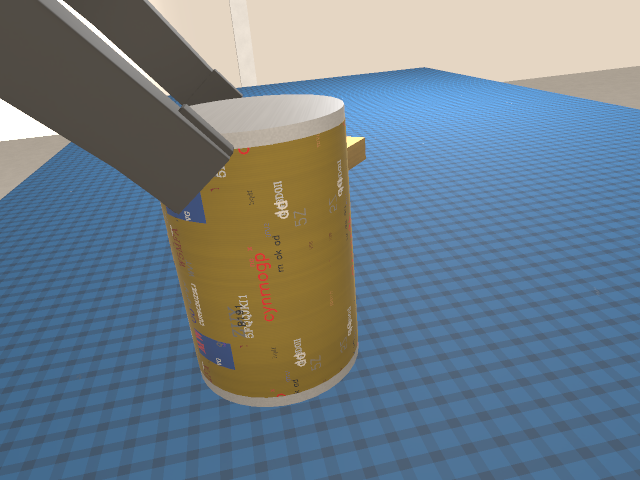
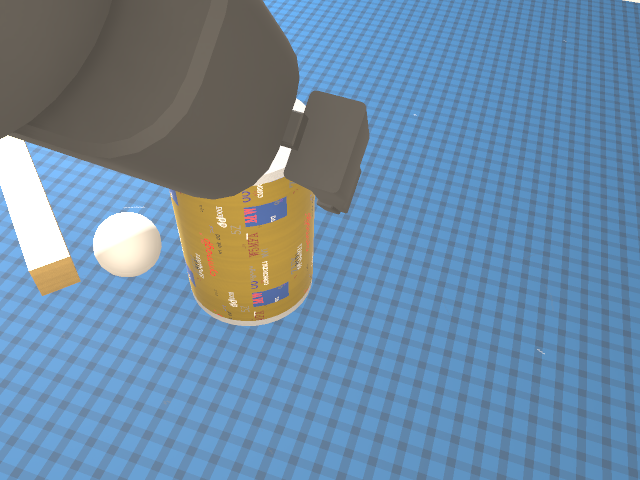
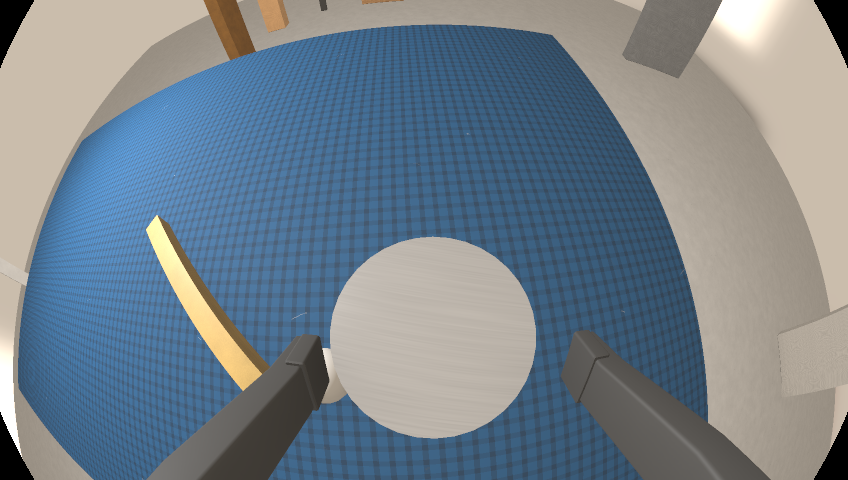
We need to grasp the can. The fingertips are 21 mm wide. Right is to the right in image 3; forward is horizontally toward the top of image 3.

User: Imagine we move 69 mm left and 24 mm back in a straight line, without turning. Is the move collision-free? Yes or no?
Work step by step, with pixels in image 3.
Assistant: Path of the gripper's tip: (450, 364) to (272, 411)
Height above the table: 102 mm to 102 mm
After 19 mm, a finger hits the can at (532, 355).
Answer: No
